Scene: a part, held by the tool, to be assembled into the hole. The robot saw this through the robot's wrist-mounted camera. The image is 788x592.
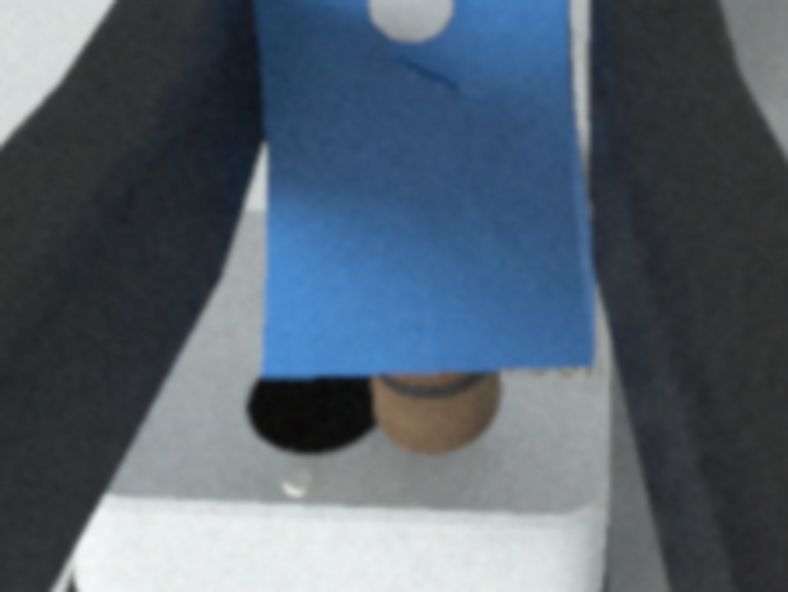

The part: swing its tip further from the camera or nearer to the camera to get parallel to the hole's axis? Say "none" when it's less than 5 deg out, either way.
none
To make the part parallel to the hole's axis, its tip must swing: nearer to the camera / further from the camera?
nearer
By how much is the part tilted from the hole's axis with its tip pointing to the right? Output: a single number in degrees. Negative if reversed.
5.0
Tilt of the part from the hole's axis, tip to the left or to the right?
right
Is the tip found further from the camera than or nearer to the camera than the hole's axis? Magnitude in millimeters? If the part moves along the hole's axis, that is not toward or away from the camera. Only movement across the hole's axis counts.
nearer, 4.0 mm
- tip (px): (439, 404)
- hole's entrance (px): (317, 399)
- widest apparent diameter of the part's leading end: 122 px
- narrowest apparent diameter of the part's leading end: 94 px
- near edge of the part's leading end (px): (439, 454)
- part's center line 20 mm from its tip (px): (429, 185)
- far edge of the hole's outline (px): (322, 348)
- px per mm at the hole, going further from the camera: 9.3
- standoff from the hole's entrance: 2.7 mm
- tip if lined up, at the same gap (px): (319, 370)
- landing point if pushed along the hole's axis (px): (437, 434)
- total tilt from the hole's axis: 5.5 deg
